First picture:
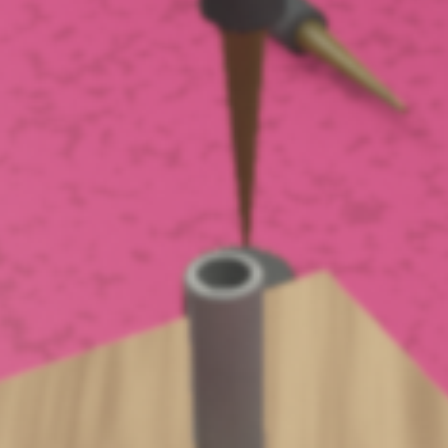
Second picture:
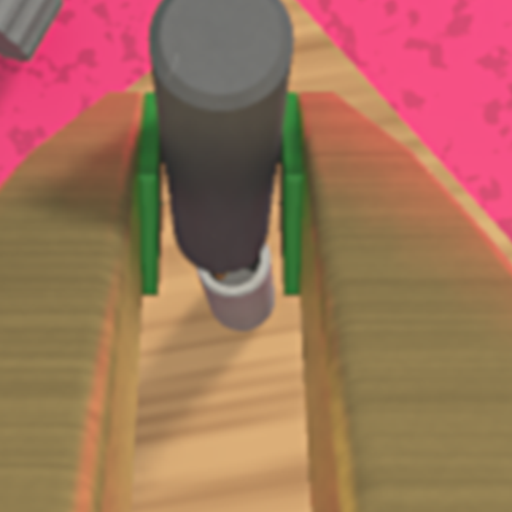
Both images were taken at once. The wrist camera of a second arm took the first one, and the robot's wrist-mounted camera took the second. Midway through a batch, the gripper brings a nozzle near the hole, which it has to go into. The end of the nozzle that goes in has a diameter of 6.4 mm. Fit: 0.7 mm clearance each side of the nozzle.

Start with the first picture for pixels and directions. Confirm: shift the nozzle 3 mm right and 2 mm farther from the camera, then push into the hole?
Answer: Not yet. That move goes the wrong way. Swing the nozzle's back end 3° closer to the camera, pivoting on its lower end. Move the nozzle 3 mm left and 2 mm farther from the camera. Then guide it straight in.
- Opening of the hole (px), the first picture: (224, 273)
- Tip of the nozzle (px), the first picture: (246, 244)
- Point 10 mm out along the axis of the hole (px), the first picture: (222, 213)
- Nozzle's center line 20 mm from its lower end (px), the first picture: (244, 115)
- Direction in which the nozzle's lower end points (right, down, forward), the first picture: [0.04, 0.83, 0.55]
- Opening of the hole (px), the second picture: (232, 258)
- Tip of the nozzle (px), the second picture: (220, 275)
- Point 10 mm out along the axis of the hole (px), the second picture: (229, 246)
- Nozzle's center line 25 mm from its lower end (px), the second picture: (220, 242)
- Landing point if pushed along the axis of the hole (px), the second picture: (223, 282)
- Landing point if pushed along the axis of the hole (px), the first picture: (246, 281)
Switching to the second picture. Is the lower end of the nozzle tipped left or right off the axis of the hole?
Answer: Left
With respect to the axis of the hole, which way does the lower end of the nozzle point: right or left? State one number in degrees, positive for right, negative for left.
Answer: -3
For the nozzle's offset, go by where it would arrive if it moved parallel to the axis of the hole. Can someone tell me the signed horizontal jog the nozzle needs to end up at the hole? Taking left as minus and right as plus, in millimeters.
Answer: +1 mm
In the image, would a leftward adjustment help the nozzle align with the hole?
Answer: No
